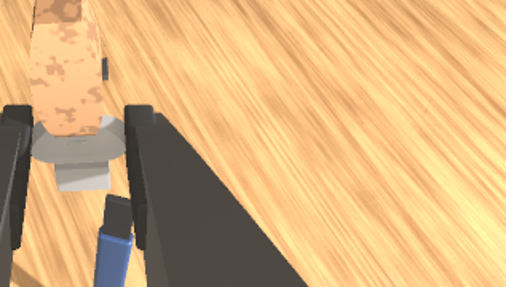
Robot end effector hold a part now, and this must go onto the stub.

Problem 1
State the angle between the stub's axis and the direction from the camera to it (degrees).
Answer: 25°
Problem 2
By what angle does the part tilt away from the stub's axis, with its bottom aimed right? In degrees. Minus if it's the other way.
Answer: +7
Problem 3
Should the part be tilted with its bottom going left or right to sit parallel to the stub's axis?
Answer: Left
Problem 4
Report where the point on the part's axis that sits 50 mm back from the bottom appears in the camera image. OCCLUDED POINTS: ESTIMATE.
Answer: (61, 26)
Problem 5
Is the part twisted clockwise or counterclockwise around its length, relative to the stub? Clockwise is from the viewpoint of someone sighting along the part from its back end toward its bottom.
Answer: Counterclockwise
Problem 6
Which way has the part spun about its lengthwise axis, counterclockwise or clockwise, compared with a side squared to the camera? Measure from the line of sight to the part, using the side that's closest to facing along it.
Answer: Clockwise
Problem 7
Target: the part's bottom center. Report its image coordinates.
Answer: (84, 179)
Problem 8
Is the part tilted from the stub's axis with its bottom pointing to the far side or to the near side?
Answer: Near side
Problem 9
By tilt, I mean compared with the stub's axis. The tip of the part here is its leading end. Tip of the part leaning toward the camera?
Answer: Yes
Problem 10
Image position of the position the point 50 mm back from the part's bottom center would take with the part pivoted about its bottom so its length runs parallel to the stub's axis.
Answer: (90, 51)
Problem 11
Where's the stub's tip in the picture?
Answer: (121, 199)
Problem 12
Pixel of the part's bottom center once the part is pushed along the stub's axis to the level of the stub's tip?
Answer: (82, 212)
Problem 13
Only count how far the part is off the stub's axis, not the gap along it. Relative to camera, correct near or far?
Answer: Far
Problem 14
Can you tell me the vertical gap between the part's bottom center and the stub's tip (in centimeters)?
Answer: 1.80 cm
